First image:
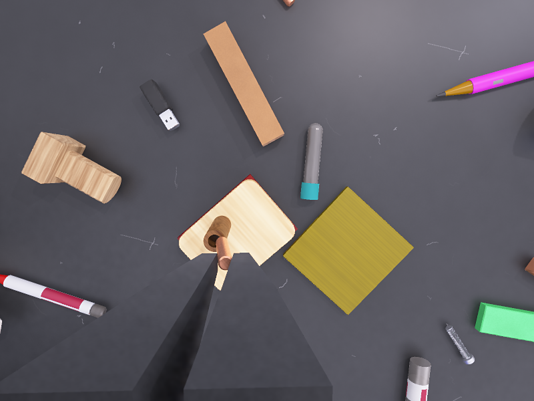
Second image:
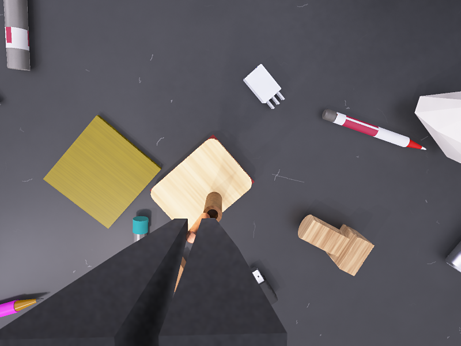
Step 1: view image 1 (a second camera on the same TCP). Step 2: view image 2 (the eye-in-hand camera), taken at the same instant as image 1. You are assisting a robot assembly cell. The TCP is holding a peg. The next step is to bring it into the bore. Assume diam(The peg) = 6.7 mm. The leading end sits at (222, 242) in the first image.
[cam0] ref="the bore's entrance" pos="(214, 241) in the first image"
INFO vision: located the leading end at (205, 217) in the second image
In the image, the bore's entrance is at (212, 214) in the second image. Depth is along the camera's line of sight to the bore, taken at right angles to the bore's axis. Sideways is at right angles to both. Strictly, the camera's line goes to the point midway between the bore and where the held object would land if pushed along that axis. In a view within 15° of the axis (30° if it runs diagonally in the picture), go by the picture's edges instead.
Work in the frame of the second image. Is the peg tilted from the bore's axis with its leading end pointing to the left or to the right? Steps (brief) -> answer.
Leading end at (205, 217)
30 mm back along its center line: (194, 233)
If it were straight, that would be at (202, 233)
The difference has a component of 7.7 px to the left
At about 1.85 px/mm, that's 7.7 / 1.85 = 4.2 mm
Its rear end leans asin(4.2 / 30) = 8° that way, so its leading end points to the right
=> right
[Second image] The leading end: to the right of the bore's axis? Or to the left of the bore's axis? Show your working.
Leading end at (205, 217), bore at (212, 214)
Gap along the axis ≈ 4.5 mm
Pushed straight in, it lands at (205, 215)
Its miss has a component of 6.9 px to the left
Scale that way ≈ 1.54 px/mm
Offset = 6.9 / 1.54 = 4.5 mm
=> left
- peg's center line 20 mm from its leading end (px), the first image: (223, 252)
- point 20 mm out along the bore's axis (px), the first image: (209, 251)
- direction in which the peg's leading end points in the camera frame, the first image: [-0.16, -0.14, 0.98]
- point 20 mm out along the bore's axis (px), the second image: (211, 224)
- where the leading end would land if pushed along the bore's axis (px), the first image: (222, 240)
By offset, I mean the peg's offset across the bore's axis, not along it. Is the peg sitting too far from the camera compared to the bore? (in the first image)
No
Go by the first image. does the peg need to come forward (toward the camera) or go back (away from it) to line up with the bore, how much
back, 2.2 mm
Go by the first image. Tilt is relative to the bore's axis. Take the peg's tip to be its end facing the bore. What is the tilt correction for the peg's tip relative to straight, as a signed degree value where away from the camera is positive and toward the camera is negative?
-3°
